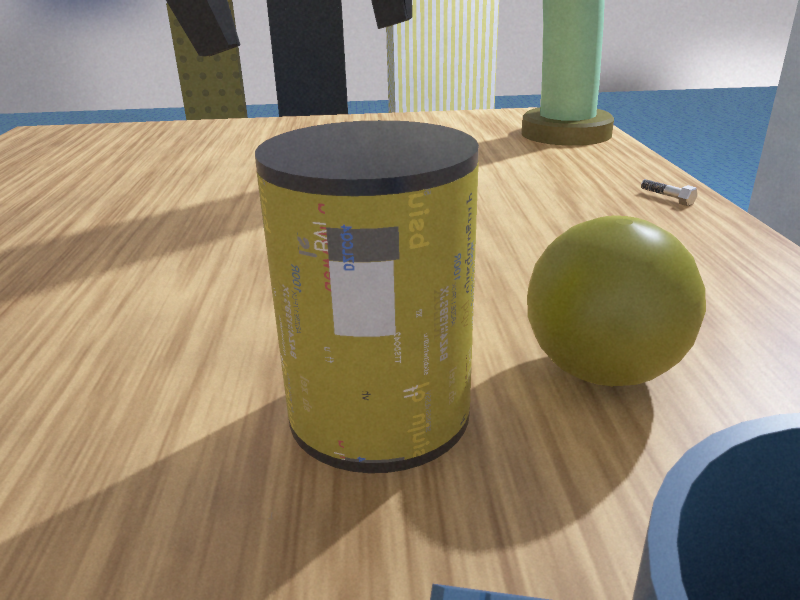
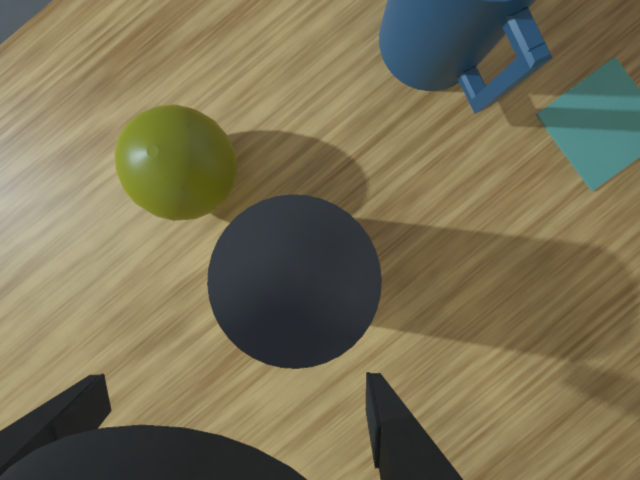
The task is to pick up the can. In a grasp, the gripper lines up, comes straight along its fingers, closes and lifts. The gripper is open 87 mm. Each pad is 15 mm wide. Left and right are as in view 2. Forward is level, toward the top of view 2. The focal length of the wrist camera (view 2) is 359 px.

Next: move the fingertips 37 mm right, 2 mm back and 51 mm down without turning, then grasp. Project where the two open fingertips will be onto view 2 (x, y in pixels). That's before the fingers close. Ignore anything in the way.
(248, 350) and (429, 349)

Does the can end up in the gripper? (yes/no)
no

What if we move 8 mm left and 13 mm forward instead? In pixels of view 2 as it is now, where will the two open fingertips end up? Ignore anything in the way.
(85, 355) and (342, 353)

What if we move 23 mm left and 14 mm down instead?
(69, 375) and (298, 374)

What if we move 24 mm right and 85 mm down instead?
(239, 328) and (391, 327)
